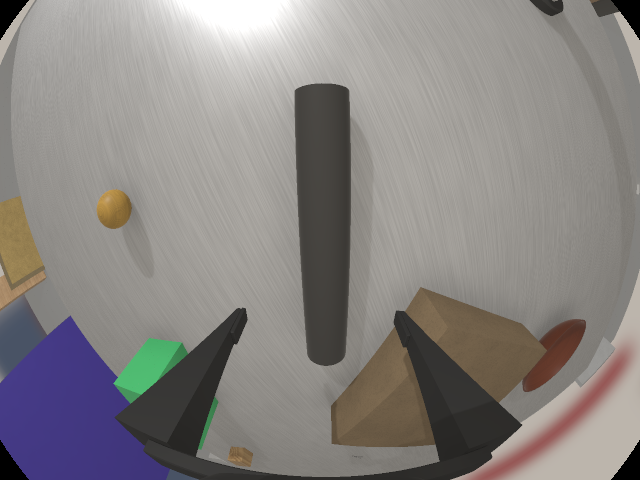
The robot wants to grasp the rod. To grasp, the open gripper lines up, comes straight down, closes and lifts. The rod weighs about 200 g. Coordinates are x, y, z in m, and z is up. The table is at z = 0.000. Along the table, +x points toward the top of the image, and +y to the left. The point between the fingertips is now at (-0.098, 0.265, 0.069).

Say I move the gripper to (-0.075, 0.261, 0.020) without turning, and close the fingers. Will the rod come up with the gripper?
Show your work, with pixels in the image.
Open fingertips: (267, 248) and (386, 250)
Their height above the table: 0.020 m
Way in: clear.
The fingers overlap it by 0.017 m from their tips.
Width at the pads: 0.036 m
Once gripped, the pads press on it about 5° from head-on.
Weight: about 200 g
Center of mass: (325, 244), 0.003 m horizontally from the middle of where it's gripped
The pads can hold that.
Answer: Yes.

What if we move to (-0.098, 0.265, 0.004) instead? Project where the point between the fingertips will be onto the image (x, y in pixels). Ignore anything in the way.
(321, 269)

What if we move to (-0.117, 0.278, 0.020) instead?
(305, 298)

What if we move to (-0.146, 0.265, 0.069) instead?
(320, 370)

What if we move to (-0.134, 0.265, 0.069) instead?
(320, 358)
